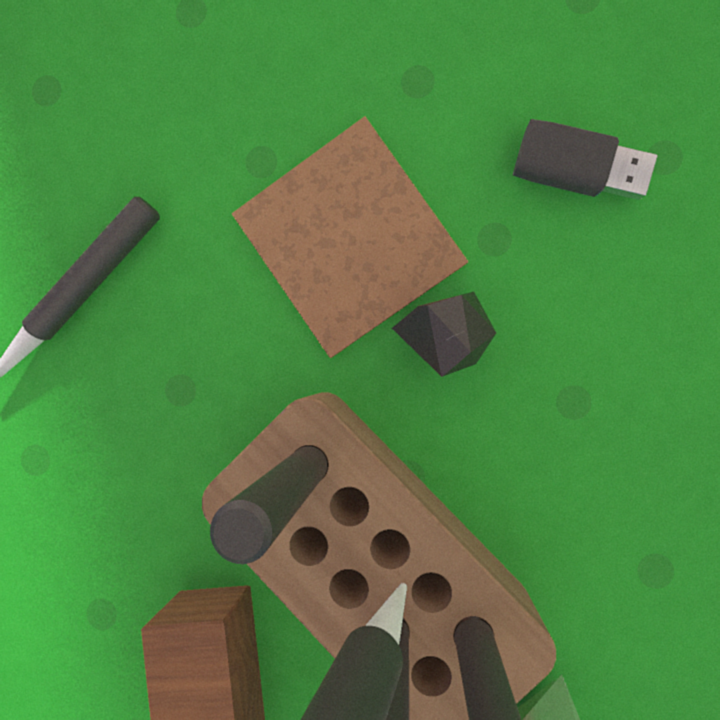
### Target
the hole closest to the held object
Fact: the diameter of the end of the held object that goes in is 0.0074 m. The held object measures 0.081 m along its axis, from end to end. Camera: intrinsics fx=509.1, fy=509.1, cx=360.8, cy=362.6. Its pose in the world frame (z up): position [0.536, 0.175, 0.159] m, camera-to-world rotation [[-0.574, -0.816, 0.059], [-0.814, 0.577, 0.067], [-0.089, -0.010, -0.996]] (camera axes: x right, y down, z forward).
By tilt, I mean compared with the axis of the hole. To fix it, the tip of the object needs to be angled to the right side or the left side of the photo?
It needs to be angled to the left side.
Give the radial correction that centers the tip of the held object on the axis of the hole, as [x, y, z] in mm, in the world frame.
[1.6, 3.1, 0.0]
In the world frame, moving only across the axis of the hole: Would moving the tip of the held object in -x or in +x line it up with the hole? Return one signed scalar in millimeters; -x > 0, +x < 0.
-1.6
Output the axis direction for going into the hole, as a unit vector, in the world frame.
[0.00, 0.00, -1.00]
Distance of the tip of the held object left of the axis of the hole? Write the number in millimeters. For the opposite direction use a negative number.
-3.4
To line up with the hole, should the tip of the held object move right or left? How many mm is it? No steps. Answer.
3.4 mm left
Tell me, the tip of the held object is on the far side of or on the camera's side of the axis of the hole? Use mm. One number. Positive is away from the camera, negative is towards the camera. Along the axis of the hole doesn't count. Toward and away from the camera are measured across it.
-0.6
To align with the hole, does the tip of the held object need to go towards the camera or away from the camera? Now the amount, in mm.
0.6 mm away
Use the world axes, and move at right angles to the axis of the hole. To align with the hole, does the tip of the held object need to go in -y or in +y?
+y
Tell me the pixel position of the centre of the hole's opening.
[390, 549]
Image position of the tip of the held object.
[403, 586]
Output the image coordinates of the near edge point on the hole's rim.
[391, 529]
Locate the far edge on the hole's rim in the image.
[389, 569]
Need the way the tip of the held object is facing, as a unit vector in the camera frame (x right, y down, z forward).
[0.26, 0.01, 0.97]
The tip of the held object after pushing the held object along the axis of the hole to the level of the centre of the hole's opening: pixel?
[403, 547]
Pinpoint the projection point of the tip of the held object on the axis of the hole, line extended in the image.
[386, 588]
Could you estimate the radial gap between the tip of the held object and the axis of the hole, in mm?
3.5
